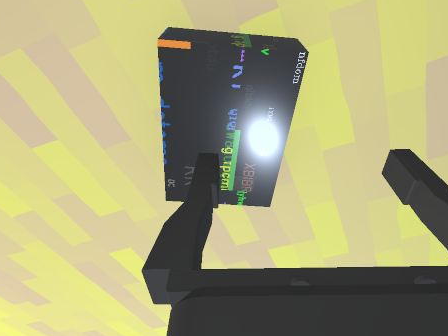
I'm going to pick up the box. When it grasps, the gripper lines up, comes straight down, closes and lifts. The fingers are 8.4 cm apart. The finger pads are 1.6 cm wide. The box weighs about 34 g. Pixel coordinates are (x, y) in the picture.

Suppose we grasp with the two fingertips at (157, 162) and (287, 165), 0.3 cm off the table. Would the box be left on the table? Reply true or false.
false
